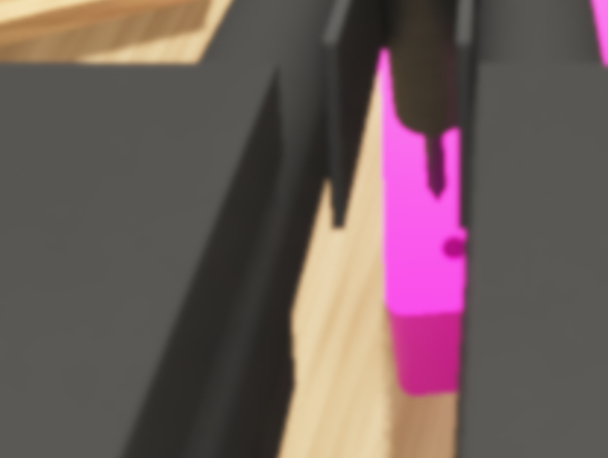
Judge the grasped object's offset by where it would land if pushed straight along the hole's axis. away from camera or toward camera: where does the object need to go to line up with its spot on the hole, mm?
toward camera, 3 mm
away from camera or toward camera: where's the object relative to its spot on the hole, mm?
away from camera, 3 mm
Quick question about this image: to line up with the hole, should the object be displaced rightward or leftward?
It should be displaced rightward.
